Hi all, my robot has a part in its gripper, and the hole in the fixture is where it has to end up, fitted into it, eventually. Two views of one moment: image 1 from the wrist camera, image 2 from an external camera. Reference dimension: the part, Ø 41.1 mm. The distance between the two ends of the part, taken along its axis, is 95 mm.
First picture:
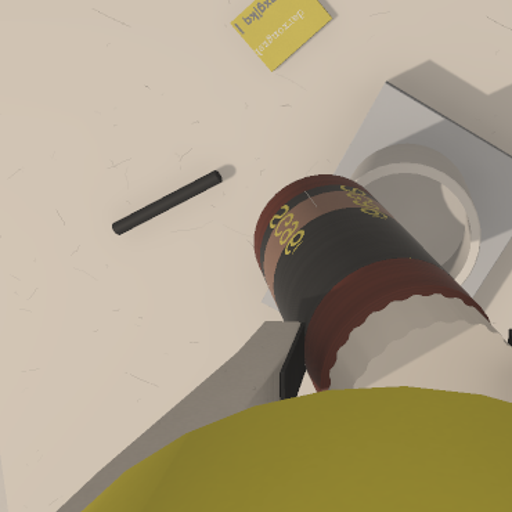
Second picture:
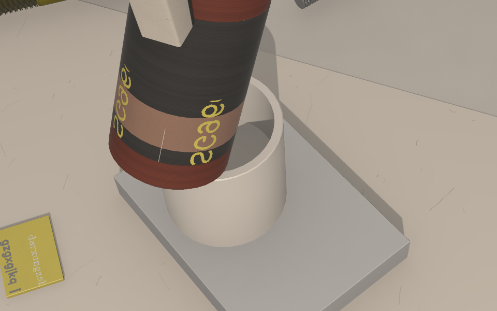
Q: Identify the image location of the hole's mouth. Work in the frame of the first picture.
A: (405, 238)
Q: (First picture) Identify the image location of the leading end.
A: (319, 235)
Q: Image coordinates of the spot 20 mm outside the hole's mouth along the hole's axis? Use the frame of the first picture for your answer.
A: (404, 254)
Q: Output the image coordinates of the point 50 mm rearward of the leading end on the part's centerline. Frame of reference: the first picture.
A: (368, 307)
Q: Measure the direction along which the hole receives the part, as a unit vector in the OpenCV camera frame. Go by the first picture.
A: [-0.01, -0.26, 0.97]
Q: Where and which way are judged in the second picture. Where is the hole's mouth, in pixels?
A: (214, 122)
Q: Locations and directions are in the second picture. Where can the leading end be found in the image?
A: (168, 152)
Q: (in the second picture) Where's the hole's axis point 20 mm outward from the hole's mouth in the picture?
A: (209, 89)
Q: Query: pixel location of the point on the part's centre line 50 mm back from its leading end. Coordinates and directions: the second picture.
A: (194, 29)
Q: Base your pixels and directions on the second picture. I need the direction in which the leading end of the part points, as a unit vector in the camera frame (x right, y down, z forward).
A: [-0.21, 0.75, 0.63]
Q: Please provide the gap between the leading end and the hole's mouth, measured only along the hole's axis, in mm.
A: 16 mm
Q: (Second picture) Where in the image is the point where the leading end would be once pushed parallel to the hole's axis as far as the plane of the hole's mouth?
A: (174, 176)
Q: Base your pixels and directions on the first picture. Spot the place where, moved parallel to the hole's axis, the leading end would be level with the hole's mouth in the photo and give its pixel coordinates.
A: (325, 224)
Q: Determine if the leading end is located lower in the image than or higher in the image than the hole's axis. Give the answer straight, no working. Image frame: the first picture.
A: Higher
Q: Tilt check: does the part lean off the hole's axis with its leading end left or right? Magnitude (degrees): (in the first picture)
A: Left, 21°
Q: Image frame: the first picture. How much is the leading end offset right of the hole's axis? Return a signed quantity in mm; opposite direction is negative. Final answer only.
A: -26
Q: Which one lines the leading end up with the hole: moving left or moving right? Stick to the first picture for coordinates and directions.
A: Right
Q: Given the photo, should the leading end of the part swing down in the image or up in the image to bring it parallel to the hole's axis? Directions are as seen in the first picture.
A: Down
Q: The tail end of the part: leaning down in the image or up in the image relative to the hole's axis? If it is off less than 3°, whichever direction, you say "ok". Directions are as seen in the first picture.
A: Down
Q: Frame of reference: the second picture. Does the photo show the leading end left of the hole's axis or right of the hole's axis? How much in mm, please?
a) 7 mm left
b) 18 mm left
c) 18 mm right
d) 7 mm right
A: b
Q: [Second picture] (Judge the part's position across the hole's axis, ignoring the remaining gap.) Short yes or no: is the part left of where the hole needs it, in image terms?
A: Yes
